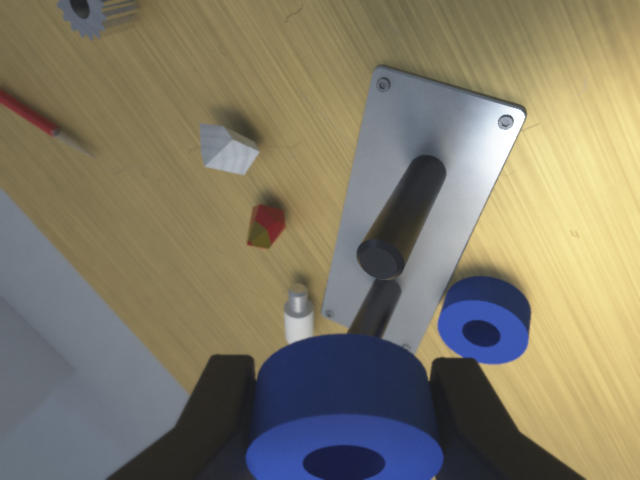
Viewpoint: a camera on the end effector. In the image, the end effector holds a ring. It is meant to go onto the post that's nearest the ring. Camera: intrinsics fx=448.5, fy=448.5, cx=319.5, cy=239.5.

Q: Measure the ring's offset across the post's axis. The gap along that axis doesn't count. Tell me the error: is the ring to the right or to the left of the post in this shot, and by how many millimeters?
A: To the right, 5.5 millimeters

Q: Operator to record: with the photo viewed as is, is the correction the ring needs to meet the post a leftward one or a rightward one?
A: Leftward

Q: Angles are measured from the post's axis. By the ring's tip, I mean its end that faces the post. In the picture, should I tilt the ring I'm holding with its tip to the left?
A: No
